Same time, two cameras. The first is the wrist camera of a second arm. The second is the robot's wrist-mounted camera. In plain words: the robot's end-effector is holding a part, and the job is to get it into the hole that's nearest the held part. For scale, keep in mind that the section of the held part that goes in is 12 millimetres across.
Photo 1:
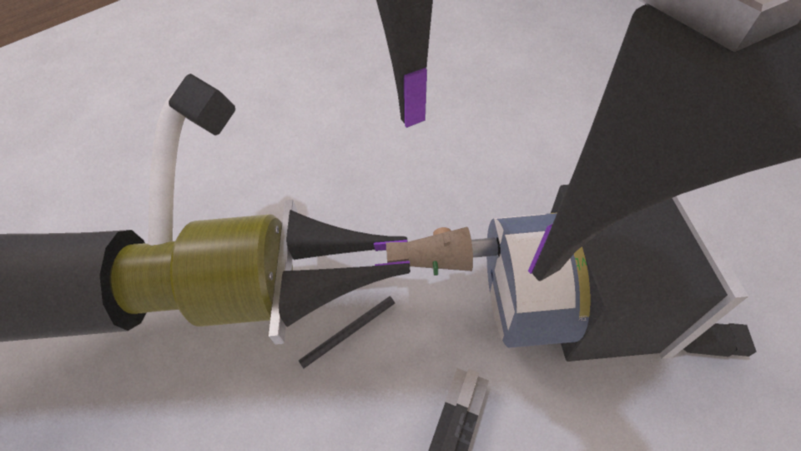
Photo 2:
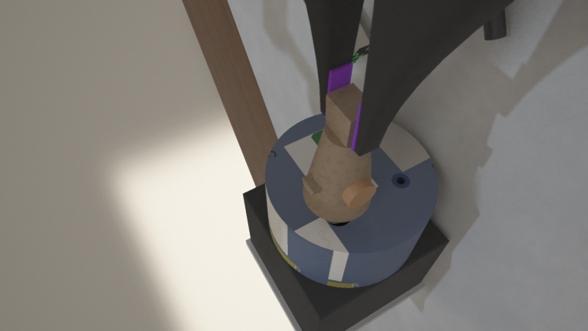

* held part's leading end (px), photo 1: (495, 246)
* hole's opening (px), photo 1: (498, 246)
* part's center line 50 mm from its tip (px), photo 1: (419, 253)
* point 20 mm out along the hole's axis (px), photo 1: (467, 249)
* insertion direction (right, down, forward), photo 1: [1.00, -0.09, 0.01]
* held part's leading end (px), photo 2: (333, 212)
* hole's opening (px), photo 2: (338, 213)
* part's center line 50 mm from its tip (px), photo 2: (345, 143)
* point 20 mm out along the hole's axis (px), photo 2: (342, 190)
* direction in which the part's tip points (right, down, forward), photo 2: [0.00, 0.59, 0.81]
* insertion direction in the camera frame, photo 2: [0.00, 0.59, 0.81]
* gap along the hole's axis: 2 mm
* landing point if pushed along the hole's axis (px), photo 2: (333, 214)
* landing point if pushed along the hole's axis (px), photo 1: (498, 246)

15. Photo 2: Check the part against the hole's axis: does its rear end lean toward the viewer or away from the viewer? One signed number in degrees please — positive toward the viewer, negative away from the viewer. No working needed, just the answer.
0

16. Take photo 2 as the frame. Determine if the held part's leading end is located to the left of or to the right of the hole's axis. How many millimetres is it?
left, 2 mm

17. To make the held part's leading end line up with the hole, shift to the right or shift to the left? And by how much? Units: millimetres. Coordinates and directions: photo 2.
right, 2 mm

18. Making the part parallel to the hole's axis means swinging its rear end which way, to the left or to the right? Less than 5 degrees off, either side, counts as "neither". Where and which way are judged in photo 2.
neither

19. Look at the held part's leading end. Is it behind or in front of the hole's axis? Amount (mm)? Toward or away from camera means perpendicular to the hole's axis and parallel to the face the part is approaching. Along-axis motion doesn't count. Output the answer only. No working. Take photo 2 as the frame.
in front, 1 mm
